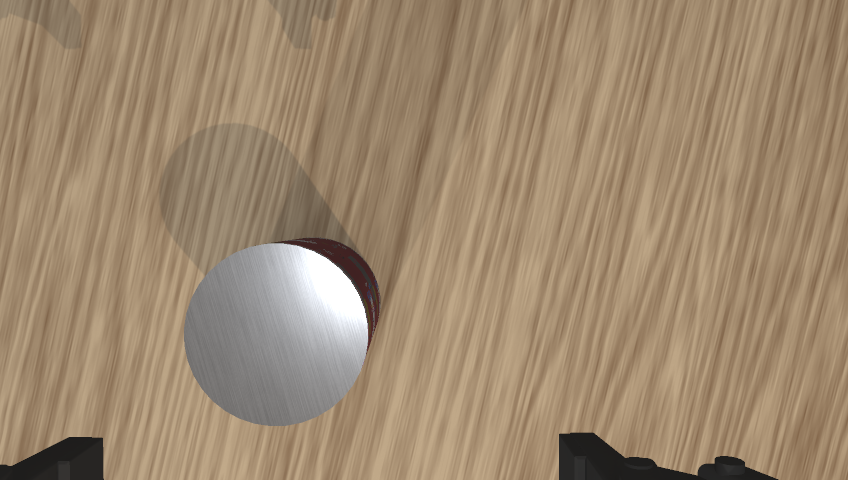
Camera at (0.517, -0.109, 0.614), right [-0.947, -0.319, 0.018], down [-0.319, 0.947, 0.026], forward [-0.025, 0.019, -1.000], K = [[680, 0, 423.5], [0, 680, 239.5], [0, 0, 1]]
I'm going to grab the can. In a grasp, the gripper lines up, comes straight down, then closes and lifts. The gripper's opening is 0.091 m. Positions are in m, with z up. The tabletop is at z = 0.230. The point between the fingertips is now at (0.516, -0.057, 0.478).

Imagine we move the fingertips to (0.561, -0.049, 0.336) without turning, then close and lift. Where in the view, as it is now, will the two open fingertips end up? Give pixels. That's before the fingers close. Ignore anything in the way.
(149, 329) and (374, 328)

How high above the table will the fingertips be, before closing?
0.106 m

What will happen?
It's held firmly, and lifts cleanly.
